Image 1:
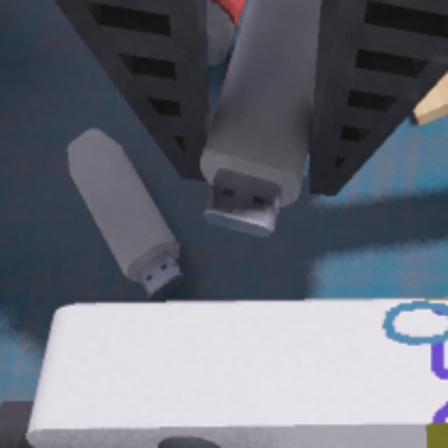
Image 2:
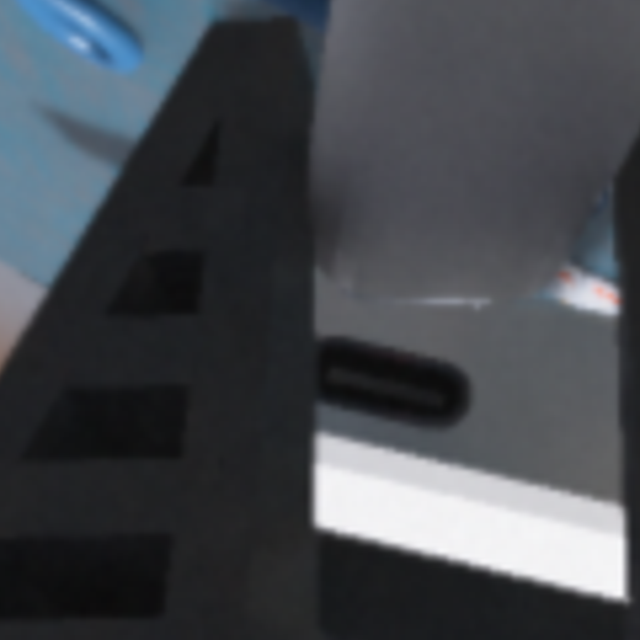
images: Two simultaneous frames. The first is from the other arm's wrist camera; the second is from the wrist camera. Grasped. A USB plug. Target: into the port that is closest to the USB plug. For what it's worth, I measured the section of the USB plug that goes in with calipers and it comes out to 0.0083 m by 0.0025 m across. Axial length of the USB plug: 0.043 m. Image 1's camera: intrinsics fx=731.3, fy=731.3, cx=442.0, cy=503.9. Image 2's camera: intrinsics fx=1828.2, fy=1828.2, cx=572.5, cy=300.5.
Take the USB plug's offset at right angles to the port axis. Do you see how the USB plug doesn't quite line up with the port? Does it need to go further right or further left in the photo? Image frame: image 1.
It needs to go further left.
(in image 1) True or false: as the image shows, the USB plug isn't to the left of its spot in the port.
True
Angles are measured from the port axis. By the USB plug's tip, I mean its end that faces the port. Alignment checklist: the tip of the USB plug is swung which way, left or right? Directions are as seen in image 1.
left
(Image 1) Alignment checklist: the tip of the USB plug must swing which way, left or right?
right
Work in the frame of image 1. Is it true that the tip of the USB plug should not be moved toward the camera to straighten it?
No
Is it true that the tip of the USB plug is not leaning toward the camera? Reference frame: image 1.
Yes
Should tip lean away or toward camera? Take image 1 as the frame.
toward
